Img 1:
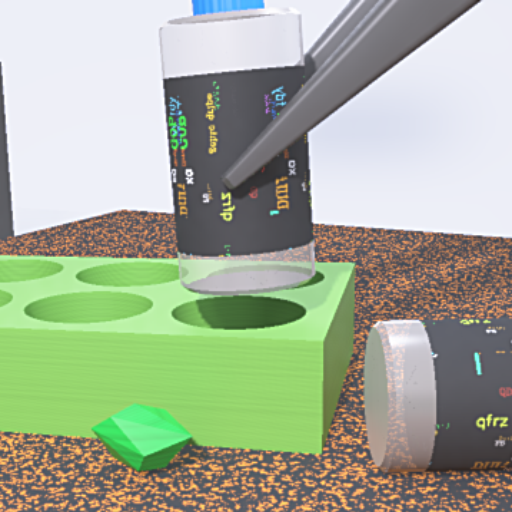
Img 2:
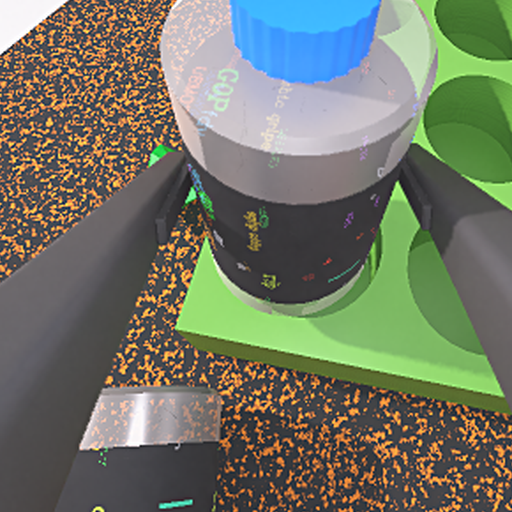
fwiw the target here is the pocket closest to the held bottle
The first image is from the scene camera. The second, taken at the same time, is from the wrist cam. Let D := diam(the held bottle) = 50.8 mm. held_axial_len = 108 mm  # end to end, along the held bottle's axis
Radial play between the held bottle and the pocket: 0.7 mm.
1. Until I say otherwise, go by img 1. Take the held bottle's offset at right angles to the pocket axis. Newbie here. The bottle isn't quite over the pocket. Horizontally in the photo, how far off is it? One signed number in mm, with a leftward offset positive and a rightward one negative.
-3.6 mm
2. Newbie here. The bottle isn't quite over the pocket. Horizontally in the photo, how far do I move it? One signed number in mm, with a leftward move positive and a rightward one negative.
+3.6 mm
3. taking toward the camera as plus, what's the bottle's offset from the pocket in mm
+5.7 mm
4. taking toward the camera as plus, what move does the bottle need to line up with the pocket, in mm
-5.7 mm
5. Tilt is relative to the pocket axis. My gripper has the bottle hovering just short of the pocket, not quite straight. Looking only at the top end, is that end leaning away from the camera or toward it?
Away from the camera.
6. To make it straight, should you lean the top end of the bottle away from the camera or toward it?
toward
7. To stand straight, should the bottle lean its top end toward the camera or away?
toward
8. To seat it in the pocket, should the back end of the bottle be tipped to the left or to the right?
right
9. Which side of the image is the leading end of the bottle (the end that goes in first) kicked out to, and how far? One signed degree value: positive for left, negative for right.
-3.4°
